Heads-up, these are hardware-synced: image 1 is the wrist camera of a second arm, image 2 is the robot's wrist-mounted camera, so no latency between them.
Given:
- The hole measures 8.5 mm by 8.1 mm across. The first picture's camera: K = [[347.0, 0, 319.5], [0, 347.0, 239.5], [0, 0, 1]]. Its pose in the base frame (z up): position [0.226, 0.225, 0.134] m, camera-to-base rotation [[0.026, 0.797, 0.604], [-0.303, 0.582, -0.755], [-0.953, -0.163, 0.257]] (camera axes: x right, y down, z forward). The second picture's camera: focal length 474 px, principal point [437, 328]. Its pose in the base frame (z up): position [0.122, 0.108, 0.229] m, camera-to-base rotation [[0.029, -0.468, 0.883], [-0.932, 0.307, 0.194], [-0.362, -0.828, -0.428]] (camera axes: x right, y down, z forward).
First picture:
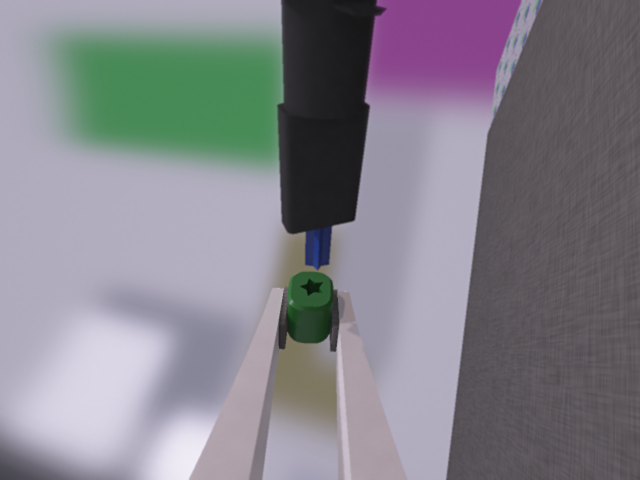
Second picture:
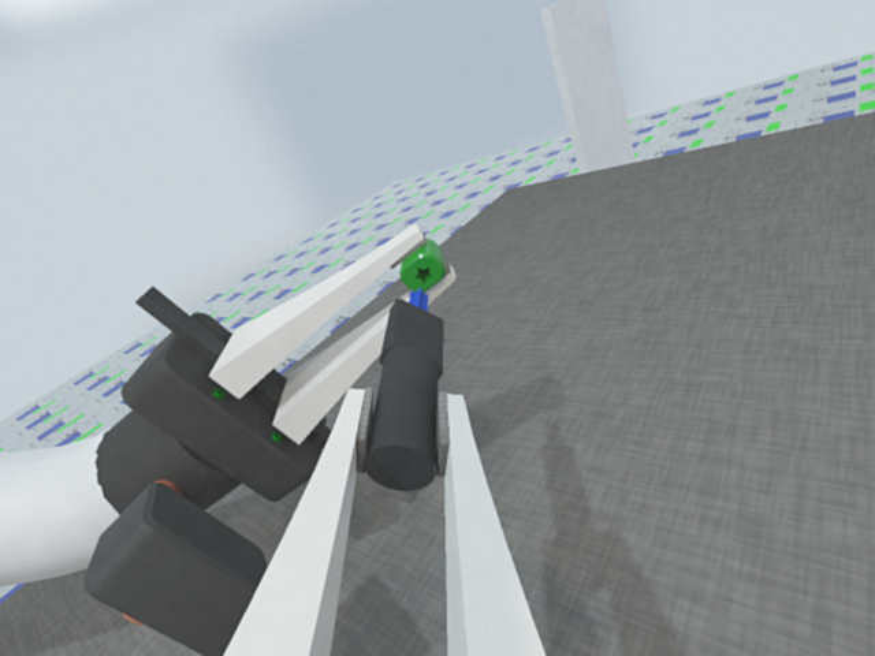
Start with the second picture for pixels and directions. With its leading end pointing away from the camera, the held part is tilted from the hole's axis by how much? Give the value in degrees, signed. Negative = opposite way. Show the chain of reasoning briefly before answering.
If it were straight, the held part would be seen about 28° from end-on
It's seen about 29° from end-on
Its back end leans 29 - 28 = 1° further from the camera, so its leading end points nearer to the camera
Answer: -1

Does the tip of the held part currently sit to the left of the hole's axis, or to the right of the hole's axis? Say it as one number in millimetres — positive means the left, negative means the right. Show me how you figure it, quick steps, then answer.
Leading end at [419, 295], hole at [423, 274]
Gap along the axis ≈ 13.8 mm
Pushed straight in, it lands at [419, 280]
Its miss has a component of 4.0 px to the left
Scale that way ≈ 2.35 px/mm
Offset = 4.0 / 2.35 = 1.7 mm
Answer: 1.7

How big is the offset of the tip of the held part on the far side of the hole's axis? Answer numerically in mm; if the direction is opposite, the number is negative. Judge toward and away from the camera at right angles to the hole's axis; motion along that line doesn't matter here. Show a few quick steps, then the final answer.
The second picture: leading end at [419, 295], hole at [423, 274]
The first picture: leading end at [316, 262], hole at [312, 287]
Let g be the gap along the axis, d the offset away from the second picture's camera, and s the offset to the right in the second picture
s ≈ -1.7 mm
In the second picture it looks 8.3 mm out along the axis: 0.43 g + 0.9 d + 0.01 s = 8.3
In the first picture it looks 7.6 mm out along the axis: 0.7 g - 0.46 d + 0.54 s = 7.6
Solving: g = 13.9 mm, d = 2.6 mm
Answer: 2.6

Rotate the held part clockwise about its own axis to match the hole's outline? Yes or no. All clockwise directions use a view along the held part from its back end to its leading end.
yes

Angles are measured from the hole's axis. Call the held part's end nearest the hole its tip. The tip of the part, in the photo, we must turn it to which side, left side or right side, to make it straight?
left

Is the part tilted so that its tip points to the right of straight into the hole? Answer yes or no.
yes
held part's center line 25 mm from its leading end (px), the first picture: [320, 193]
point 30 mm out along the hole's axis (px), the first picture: [316, 213]
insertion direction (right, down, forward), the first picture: [-0.05, 0.79, 0.61]
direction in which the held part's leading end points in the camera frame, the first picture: [-0.04, 0.77, 0.64]
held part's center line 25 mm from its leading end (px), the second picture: [415, 329]
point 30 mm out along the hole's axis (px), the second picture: [423, 309]
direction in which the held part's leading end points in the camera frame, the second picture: [0.02, -0.54, 0.84]
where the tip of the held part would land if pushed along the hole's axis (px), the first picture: [314, 293]

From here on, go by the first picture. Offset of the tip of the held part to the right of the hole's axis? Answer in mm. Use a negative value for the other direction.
0.9
